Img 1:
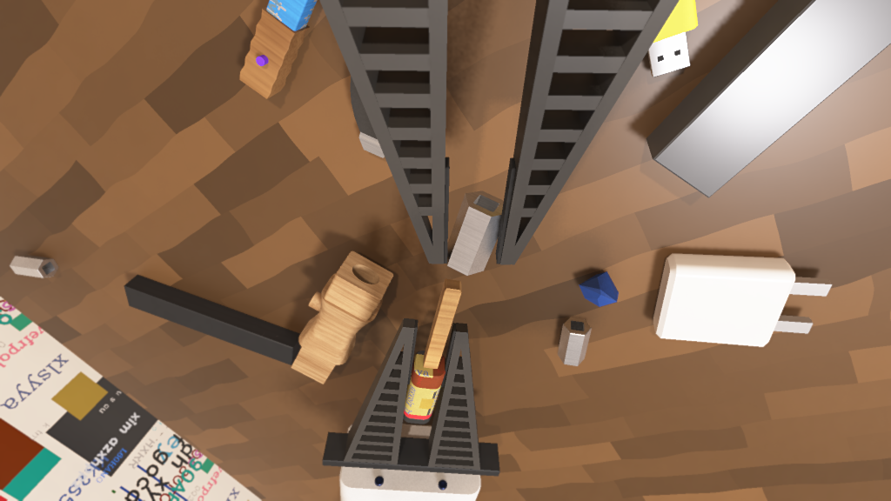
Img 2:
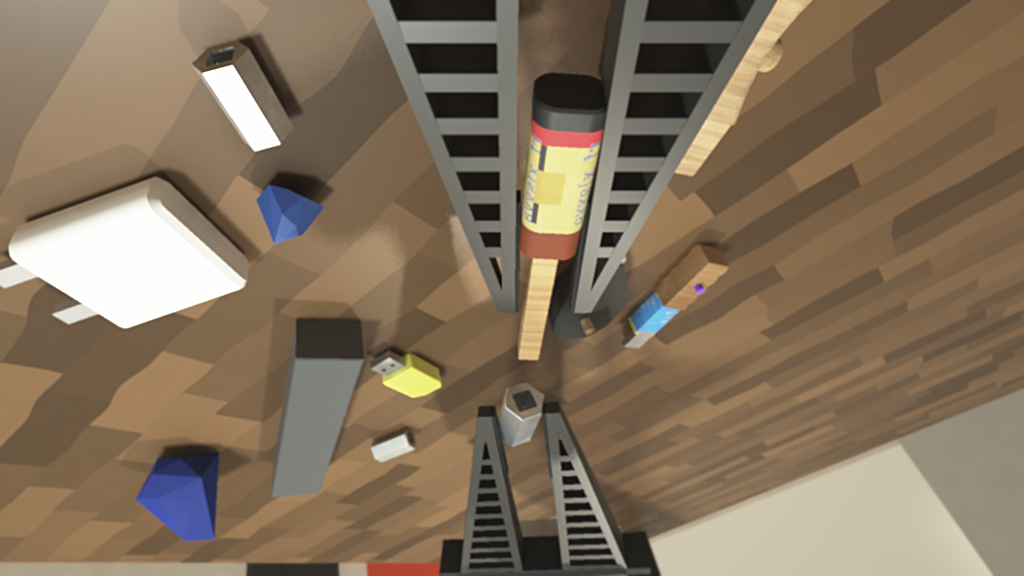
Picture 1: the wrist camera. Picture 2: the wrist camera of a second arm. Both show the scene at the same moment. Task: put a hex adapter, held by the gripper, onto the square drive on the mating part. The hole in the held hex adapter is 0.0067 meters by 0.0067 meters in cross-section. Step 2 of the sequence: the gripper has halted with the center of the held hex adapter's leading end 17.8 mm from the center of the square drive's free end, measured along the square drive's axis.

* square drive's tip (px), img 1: (453, 284)
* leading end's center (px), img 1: (463, 261)
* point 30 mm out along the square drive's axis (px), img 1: (472, 219)
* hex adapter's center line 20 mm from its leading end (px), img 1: (483, 212)
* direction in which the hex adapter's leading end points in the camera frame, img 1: [-0.27, 0.76, 0.59]
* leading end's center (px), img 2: (524, 400)
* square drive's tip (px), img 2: (528, 352)
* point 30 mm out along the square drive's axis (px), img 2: (520, 399)
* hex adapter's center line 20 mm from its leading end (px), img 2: (515, 424)
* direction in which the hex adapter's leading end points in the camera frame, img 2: [0.15, -0.60, -0.79]
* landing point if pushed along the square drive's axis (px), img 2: (529, 372)
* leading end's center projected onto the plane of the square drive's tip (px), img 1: (452, 298)
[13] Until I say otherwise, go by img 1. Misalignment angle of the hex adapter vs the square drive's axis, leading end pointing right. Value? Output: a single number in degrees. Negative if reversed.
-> -3.7
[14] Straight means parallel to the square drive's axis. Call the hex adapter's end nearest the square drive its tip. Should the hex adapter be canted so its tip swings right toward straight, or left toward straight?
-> Right
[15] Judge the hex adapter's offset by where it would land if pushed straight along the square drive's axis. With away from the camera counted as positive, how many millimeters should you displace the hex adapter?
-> 7 mm
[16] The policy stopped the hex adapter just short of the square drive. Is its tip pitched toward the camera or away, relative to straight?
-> Its tip is pitched toward the camera.
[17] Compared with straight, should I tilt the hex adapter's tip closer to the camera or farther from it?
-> Farther from the camera.
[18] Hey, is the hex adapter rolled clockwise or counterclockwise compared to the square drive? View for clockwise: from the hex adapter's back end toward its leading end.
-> clockwise
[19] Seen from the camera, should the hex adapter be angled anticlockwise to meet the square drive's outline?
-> Yes
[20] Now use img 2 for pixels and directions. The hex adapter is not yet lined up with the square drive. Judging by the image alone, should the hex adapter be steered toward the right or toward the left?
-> Toward the left
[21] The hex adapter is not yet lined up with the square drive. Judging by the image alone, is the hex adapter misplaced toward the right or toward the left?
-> Toward the right
